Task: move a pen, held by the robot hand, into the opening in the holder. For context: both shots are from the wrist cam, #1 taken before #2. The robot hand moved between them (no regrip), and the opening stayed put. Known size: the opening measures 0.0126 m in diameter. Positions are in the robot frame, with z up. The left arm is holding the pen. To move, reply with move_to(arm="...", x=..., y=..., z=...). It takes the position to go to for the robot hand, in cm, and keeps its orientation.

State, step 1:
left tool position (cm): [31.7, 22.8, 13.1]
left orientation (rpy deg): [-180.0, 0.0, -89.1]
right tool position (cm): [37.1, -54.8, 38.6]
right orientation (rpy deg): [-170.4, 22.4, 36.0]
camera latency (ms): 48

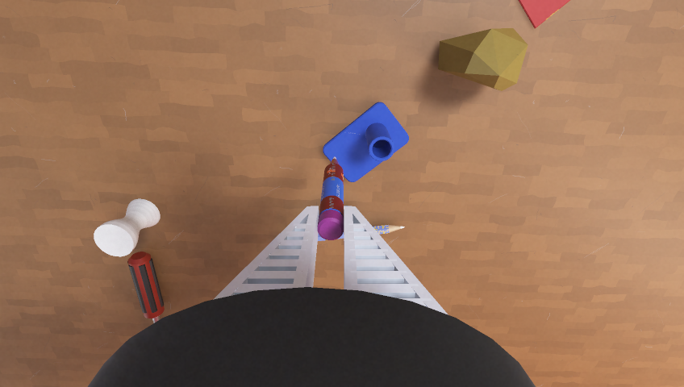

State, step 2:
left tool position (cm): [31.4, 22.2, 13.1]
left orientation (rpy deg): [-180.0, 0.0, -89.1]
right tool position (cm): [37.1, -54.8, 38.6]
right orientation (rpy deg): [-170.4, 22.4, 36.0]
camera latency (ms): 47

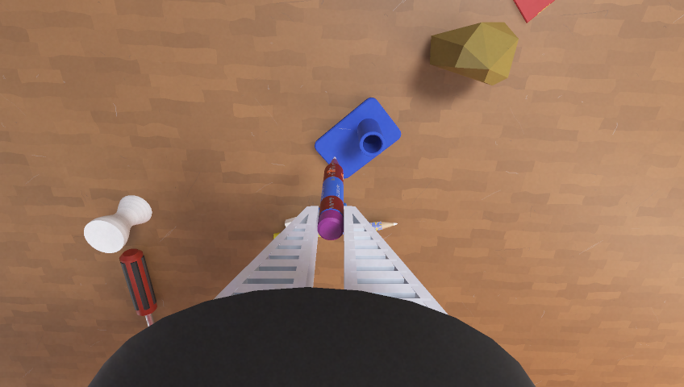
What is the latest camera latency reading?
47 ms

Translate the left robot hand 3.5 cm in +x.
move_to(arm="left", x=34.9, y=22.2, z=13.1)
